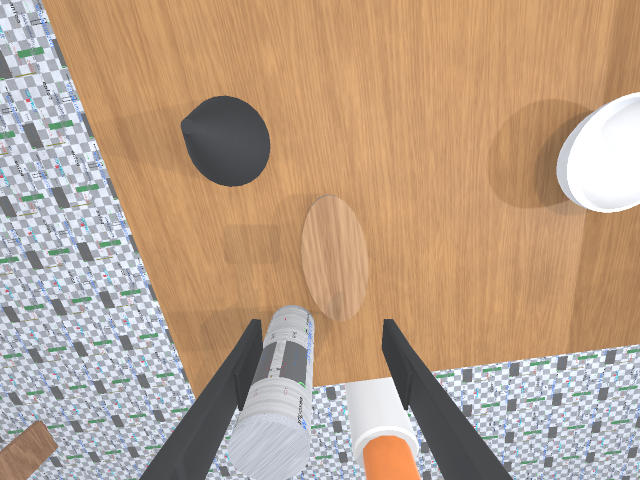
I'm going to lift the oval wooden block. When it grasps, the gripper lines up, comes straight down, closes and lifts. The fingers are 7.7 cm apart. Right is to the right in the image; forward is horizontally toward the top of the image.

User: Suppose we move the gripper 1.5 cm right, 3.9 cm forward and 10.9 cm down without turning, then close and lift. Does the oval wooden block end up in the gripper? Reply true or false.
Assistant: true
